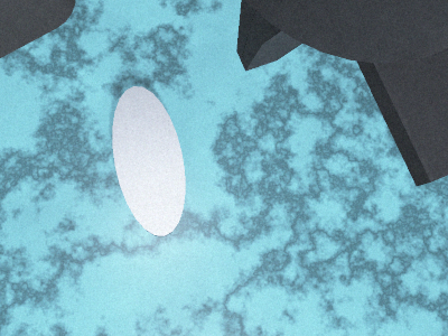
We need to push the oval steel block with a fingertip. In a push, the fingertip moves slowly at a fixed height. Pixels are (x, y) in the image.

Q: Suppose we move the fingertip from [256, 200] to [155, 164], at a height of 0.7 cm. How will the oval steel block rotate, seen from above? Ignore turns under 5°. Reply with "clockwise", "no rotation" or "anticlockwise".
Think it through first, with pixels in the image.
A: In the image, it goes mostly left.
The center of mass is at [149, 162].
The push's line passes through the center of mass.
Pushing left, through the center of mass, slides it with almost no turn.
Answer: no rotation
